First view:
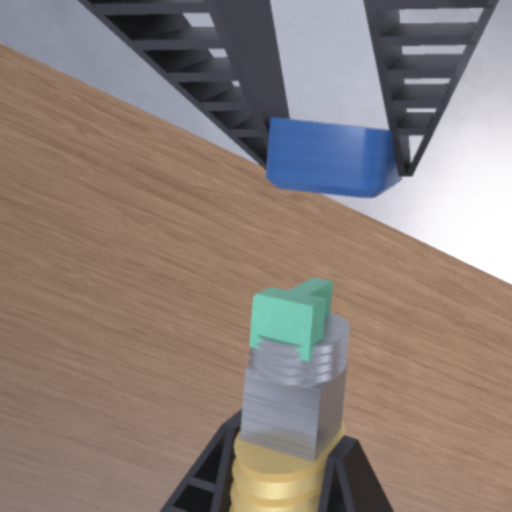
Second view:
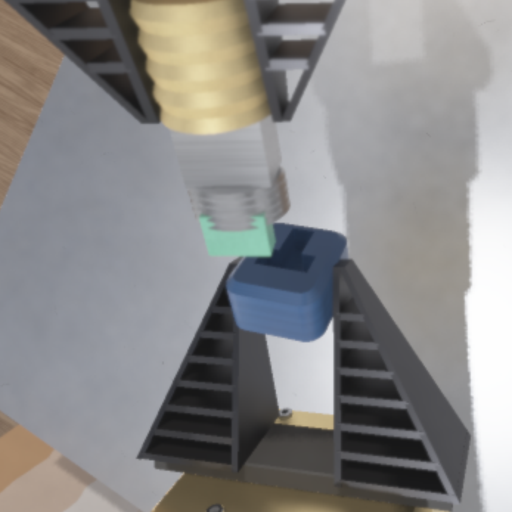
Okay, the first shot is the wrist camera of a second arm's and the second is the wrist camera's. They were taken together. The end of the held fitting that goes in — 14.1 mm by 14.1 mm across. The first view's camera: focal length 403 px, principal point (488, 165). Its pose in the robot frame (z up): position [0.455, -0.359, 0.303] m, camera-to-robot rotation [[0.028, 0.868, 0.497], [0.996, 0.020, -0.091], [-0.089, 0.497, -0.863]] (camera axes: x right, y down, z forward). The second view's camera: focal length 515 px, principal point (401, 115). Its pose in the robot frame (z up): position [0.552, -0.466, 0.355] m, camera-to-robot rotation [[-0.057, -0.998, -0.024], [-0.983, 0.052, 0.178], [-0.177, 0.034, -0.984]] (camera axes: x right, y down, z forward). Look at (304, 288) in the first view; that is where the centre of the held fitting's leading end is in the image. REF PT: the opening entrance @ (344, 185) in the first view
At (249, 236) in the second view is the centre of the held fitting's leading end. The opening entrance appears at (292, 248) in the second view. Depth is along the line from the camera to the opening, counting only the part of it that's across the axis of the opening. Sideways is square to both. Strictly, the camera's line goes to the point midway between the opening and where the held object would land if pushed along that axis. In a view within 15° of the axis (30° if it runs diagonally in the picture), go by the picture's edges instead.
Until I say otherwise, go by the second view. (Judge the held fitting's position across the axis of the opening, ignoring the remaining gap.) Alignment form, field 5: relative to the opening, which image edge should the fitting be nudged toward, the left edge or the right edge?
Right edge
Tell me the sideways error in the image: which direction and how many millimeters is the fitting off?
Left, 10.0 mm
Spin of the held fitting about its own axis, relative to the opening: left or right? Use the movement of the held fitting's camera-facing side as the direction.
Right
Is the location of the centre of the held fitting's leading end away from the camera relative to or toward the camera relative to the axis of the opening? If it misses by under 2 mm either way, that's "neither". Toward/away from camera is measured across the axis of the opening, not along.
Toward
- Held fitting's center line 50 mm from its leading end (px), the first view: (286, 498)
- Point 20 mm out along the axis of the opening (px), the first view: (337, 258)
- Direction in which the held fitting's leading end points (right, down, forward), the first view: [0.12, -0.99, -0.07]
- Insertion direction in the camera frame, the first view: [0.12, -0.99, -0.07]
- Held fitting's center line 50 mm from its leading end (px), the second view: (205, 35)
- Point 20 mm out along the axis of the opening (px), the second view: (282, 191)
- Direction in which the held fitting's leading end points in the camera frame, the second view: [0.03, 0.88, 0.47]
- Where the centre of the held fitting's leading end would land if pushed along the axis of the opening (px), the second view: (263, 298)
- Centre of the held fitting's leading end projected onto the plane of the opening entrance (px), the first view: (312, 195)
